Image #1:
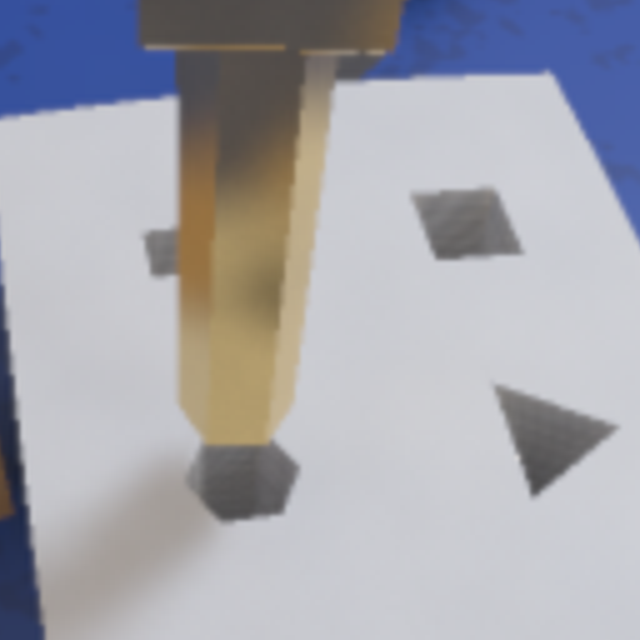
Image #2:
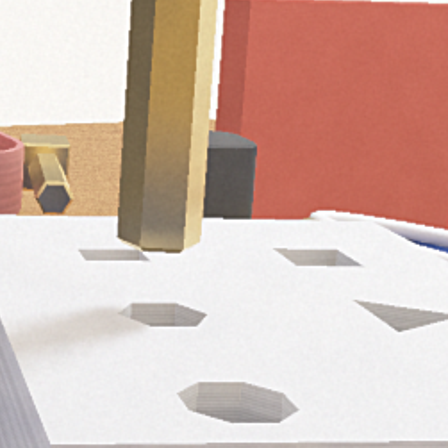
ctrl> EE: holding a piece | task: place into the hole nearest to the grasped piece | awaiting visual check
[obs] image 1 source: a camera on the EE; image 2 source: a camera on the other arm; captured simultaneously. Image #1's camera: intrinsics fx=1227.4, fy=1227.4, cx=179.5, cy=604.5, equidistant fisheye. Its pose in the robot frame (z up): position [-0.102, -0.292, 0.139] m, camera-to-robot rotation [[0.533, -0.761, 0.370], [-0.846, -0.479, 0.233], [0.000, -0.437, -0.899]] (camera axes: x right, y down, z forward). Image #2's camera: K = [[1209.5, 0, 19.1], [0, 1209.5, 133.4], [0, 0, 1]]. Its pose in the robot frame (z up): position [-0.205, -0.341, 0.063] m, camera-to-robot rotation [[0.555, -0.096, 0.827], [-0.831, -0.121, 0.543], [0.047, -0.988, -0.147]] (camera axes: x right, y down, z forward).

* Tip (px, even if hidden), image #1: [235, 408]
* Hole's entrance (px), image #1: [242, 474]
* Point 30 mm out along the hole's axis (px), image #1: [254, 329]
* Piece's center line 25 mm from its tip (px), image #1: [243, 274]
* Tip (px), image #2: [158, 245]
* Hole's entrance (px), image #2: [163, 314]
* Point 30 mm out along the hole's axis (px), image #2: [175, 137]
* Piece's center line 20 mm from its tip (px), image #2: [165, 128]
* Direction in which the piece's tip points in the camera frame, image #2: [-0.05, 0.99, 0.15]
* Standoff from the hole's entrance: 11.2 mm
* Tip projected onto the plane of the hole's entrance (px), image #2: [153, 309]
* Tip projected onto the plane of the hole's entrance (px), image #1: [231, 457]

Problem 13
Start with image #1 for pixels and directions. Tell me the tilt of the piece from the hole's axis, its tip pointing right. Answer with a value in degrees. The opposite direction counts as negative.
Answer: 0

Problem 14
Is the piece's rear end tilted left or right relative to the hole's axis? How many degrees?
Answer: 0°

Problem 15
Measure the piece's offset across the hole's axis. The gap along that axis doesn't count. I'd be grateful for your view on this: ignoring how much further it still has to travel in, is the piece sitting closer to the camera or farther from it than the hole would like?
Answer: farther

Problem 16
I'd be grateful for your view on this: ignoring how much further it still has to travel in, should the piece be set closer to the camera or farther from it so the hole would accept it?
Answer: closer

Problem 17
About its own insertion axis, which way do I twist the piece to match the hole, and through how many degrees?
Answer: Counterclockwise, through 9 degrees.

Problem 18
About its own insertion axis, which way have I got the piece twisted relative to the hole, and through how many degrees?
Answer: Clockwise, through 9 degrees.

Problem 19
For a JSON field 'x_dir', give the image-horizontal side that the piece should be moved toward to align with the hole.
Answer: right

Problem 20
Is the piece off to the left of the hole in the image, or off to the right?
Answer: It's off to the left.
